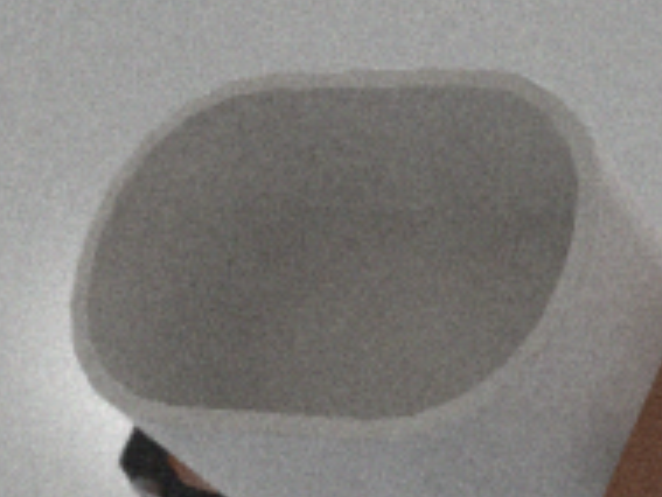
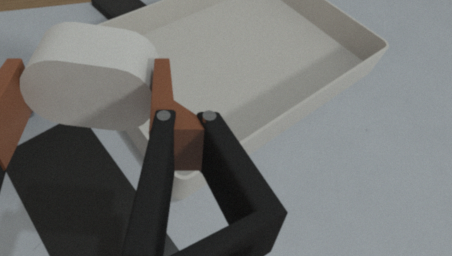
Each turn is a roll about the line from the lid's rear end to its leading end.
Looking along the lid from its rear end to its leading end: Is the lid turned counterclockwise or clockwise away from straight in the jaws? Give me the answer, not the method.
clockwise

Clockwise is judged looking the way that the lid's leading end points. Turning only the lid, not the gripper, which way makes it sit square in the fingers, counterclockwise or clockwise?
counterclockwise

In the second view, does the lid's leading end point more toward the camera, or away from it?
away
